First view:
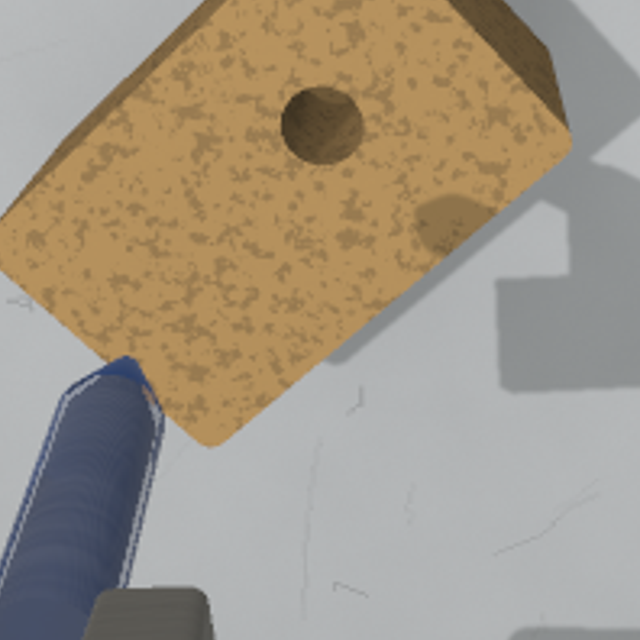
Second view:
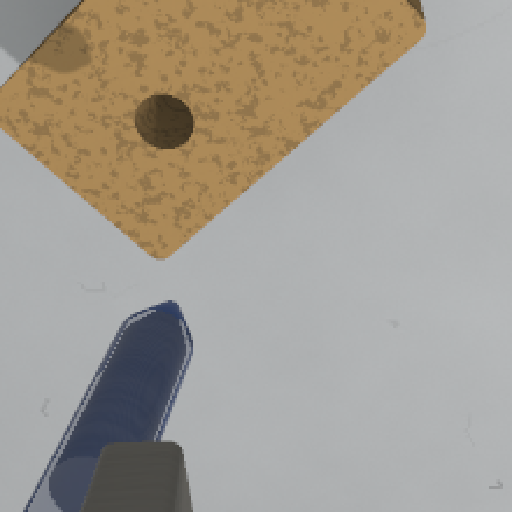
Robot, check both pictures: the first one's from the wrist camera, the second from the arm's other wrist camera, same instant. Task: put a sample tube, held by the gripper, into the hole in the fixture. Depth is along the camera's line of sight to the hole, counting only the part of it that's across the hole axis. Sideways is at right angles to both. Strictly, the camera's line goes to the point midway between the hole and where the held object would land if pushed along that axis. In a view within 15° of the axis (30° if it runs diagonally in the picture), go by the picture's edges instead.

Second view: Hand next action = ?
Swing the sample tube's back end 4° right and 2° to the far side, pivoting on its tip. Shift the sample tube 1.1 cm left and 0.6 cm to the far side. Then guide it straight in.
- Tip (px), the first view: [126, 366]
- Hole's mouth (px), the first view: [322, 126]
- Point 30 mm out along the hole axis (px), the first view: [298, 210]
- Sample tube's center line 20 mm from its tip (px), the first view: [84, 506]
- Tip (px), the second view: [171, 308]
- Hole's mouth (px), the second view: [164, 122]
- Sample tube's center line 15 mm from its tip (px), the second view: [141, 374]
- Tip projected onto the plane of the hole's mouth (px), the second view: [228, 115]
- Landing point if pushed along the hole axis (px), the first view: [232, 135]
